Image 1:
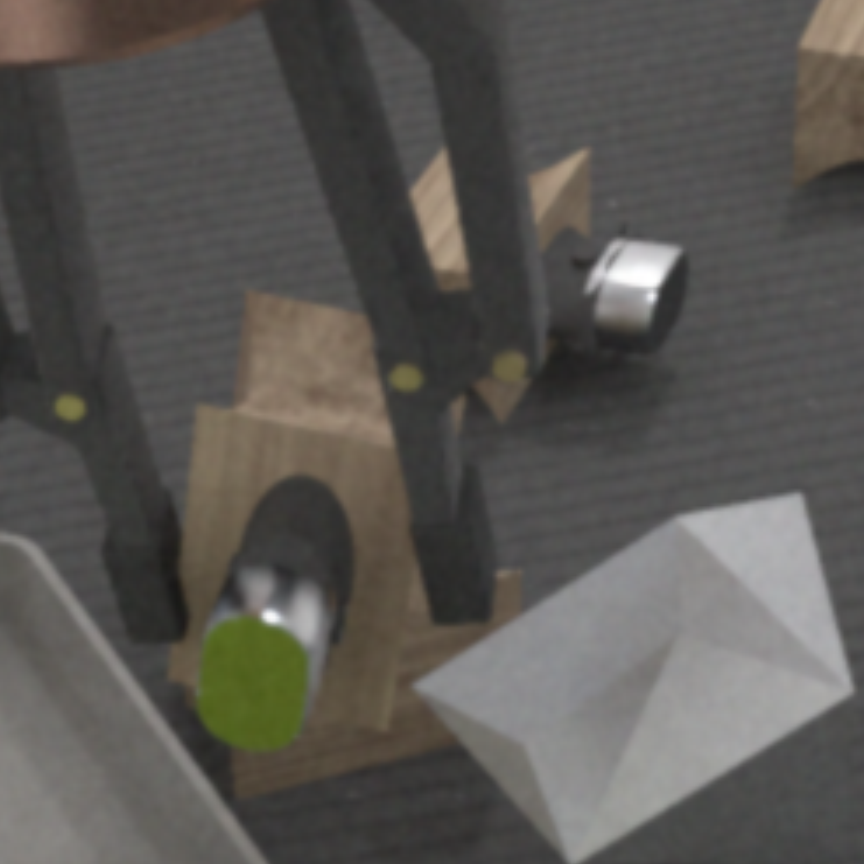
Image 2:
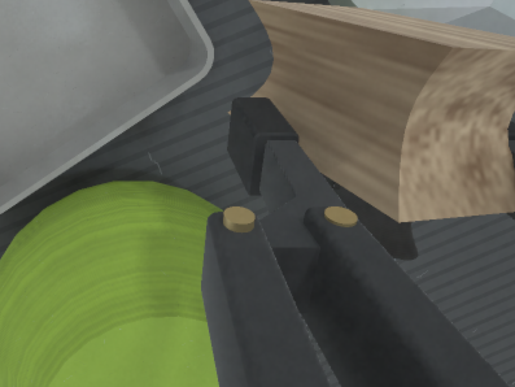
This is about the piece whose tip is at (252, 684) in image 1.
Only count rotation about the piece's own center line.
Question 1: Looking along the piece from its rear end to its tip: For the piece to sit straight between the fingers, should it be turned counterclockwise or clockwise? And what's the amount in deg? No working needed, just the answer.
clockwise, 17°

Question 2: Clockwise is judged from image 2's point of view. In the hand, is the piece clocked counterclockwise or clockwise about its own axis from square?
counterclockwise

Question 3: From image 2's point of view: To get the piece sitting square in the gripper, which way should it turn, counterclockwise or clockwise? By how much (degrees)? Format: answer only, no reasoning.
clockwise, 17°

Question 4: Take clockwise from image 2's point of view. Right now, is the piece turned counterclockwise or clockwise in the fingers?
counterclockwise
